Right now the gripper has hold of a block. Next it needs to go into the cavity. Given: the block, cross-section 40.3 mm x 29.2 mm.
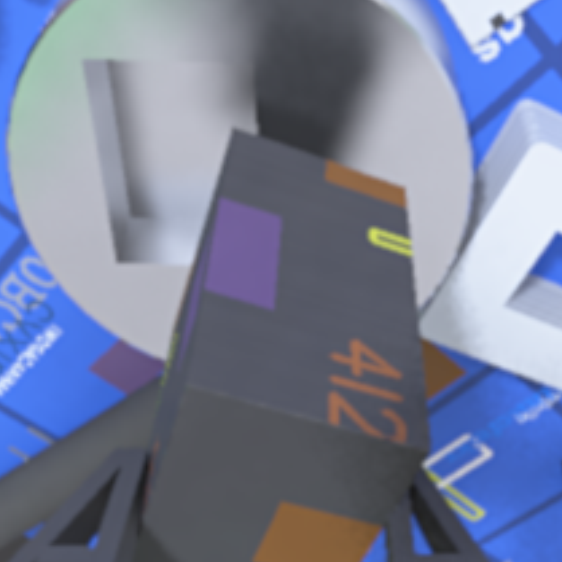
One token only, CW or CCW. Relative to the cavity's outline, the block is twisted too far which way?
CW
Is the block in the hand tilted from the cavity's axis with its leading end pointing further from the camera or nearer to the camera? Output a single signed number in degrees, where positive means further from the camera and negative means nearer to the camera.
0
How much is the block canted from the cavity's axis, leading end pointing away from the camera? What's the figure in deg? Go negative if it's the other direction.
0
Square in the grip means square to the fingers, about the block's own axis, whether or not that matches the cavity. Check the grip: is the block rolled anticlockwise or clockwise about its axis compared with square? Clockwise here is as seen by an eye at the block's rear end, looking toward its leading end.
clockwise
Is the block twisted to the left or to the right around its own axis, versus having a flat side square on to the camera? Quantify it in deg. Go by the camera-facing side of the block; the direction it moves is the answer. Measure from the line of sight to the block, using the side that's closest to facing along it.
14° right
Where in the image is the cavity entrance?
(179, 171)
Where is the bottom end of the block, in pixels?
(282, 260)
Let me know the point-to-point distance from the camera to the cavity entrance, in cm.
18.7 cm
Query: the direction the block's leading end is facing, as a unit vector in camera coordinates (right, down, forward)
[0.01, -0.73, 0.69]
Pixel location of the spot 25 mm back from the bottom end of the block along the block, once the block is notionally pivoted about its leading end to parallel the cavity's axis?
(275, 349)
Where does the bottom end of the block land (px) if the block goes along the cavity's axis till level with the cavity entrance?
(288, 184)
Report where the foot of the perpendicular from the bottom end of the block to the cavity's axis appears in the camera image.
(160, 247)
